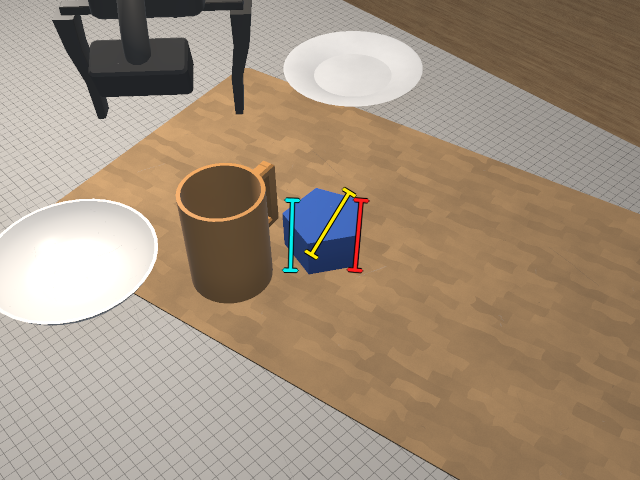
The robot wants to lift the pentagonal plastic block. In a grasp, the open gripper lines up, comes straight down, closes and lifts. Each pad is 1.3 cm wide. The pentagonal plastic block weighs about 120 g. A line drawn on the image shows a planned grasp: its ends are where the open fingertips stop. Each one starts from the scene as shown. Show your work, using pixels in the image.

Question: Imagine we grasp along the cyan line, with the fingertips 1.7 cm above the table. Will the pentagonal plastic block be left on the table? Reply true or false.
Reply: Open fingertips: (292, 200) and (290, 270)
Way in: clear.
The fingers overlap it by 2.1 cm from their tips.
They meet a corner or a slope.
That's too steep for friction to hold.
Answer: true

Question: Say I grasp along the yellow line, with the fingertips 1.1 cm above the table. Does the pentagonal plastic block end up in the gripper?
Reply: Open fingertips: (311, 254) and (349, 192)
Way in: a finger hits the pentagonal plastic block at (317, 234).
Answer: No
